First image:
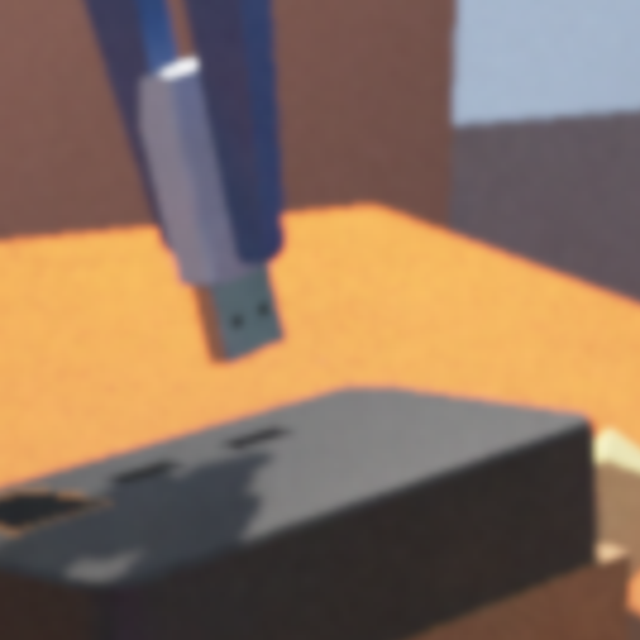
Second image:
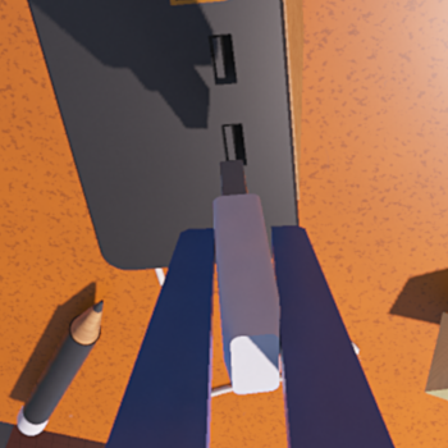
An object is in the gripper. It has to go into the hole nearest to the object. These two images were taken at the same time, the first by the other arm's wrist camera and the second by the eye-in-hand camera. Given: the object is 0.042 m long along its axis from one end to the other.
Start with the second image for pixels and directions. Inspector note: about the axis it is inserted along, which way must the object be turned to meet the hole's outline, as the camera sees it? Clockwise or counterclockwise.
counterclockwise
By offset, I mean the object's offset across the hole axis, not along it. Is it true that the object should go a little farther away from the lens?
Yes
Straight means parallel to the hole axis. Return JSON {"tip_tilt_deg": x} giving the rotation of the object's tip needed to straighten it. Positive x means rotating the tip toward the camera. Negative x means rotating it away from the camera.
{"tip_tilt_deg": 9}
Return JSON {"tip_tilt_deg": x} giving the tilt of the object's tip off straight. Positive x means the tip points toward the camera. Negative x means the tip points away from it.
{"tip_tilt_deg": -9}
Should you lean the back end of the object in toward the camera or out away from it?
away
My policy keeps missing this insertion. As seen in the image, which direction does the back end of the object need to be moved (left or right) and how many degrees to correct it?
Left, 5 degrees
